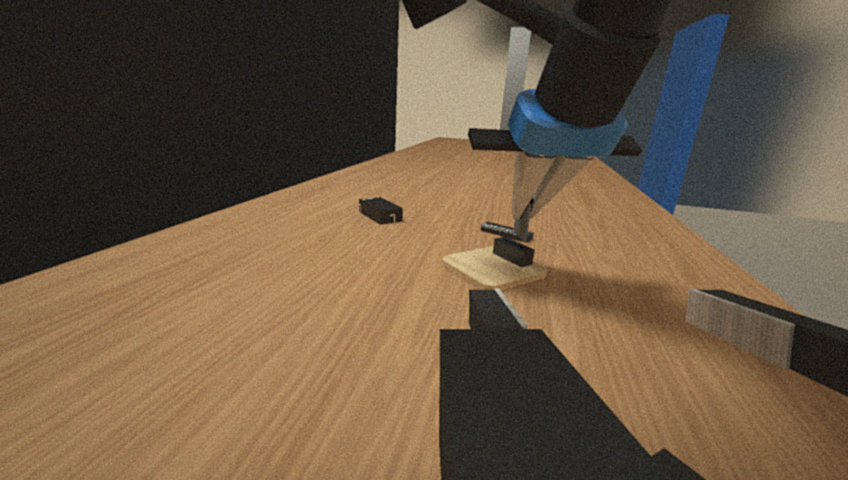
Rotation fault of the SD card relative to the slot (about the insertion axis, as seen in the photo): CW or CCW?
CW
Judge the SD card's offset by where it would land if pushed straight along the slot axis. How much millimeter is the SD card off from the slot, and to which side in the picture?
4.0 mm to the right
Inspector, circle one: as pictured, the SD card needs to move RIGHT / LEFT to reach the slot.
Left
